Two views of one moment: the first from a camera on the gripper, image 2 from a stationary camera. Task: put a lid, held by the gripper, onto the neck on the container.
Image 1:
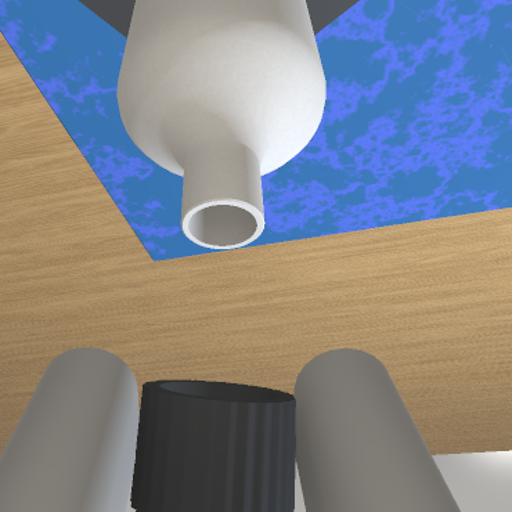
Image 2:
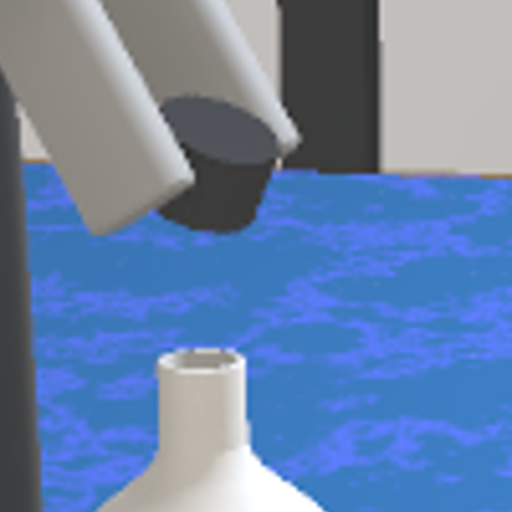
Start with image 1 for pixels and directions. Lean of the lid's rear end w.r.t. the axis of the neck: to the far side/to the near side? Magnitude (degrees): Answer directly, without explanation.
25° to the far side
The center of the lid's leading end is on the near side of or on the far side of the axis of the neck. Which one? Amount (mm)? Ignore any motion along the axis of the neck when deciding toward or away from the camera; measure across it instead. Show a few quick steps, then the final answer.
Image 1: leading end at x=219, y=389, neck at x=222, y=226
Image 2: leading end at x=194, y=198, neck at x=201, y=359
Let g be the gap along the axis, d the offset away from image 1's camera, and s the offset to the right in image 1
s ≈ -0.7 mm
In image 1 it looks 23.0 mm out along the axis: 0.8 g + 0.6 d = 23.0
In image 2 it looks -0.4 mm across the axis (right is positive): 0.86 d + 0.52 s = -0.4
Solving: g = 28.8 mm, d = 0.0 mm
Final answer: 0.0 mm
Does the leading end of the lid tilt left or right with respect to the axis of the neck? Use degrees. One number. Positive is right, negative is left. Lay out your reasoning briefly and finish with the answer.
Leading end at x=219, y=389
10 mm back along its center line: x=214, y=469
If it were straight, that would be at x=219, y=470
The difference has a component of 6.0 px left
At about 7.59 px/mm, that's 6.0 / 7.59 = 0.8 mm
Its rear end leans asin(0.8 / 10) = 5° that way, so its leading end points right
Final answer: +5
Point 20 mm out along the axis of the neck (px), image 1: x=223, y=331
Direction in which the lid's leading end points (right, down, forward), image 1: [0.08, -0.95, 0.29]
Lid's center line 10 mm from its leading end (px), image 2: x=212, y=150
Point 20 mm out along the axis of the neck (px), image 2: x=198, y=247
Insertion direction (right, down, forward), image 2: [0.00, 0.98, 0.19]
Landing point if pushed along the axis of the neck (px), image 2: x=199, y=360
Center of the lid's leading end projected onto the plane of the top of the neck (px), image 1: x=218, y=226
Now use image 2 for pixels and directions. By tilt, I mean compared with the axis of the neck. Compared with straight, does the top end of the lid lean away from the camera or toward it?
toward
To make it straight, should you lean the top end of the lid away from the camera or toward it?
away
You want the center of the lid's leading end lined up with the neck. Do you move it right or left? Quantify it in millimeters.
0.4 mm right
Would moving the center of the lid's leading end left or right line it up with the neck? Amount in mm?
0.4 mm right
